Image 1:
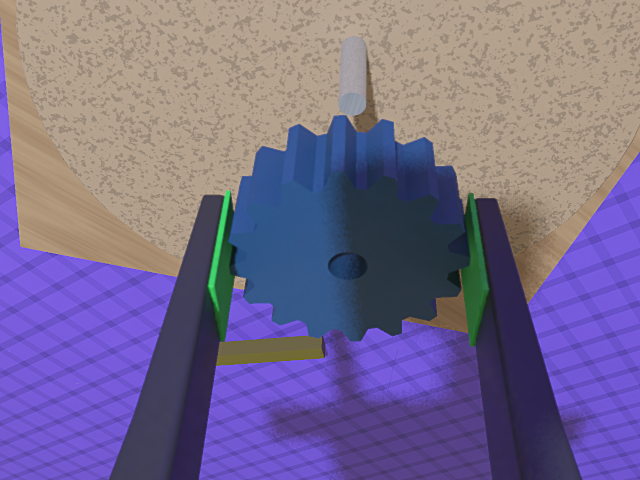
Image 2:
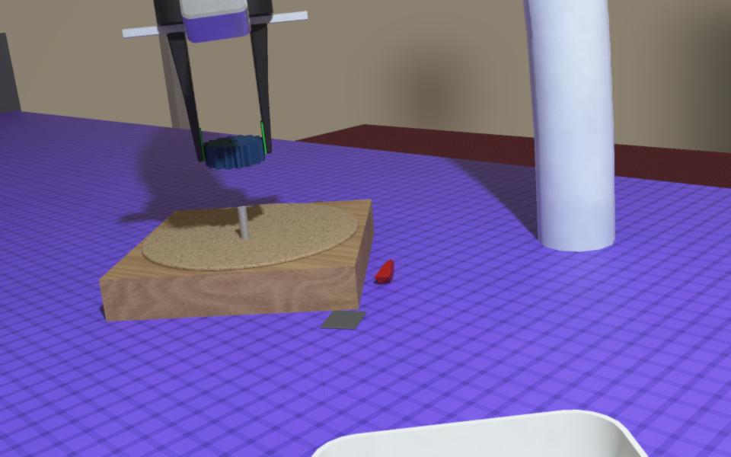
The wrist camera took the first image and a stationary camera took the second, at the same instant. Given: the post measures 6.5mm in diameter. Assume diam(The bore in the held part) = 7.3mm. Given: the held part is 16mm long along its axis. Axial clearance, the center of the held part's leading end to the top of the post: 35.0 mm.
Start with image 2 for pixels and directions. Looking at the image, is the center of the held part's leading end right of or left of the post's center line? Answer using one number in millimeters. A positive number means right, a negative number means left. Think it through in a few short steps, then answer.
Leading end at (235, 162), post at (241, 207)
Gap along the axis ≈ 35.0 mm
Pushed straight on, it lands at (241, 207)
Its miss has a component of 0.0 px left
Scale that way ≈ 1.32 px/mm
Offset = 0.0 / 1.32 = 0.0 mm
Answer: 0.0

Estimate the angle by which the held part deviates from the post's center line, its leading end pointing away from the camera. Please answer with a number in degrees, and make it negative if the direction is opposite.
2

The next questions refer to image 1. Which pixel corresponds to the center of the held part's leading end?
(349, 208)

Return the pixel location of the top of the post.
(352, 104)

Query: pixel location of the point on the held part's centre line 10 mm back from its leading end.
(348, 243)

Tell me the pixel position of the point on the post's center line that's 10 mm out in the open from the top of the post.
(351, 130)

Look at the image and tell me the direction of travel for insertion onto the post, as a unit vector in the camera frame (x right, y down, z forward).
[0.05, -0.72, 0.69]

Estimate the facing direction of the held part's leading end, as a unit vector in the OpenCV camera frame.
[0.05, -0.69, 0.72]

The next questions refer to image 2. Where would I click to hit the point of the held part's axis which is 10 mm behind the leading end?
(234, 149)

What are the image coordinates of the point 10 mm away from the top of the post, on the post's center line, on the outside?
(240, 194)

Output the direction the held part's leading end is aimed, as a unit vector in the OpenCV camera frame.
[0.08, 0.95, 0.32]

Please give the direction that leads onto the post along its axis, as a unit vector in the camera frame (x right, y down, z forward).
[0.08, 0.96, 0.28]

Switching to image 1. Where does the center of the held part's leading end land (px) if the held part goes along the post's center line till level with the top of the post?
(352, 105)
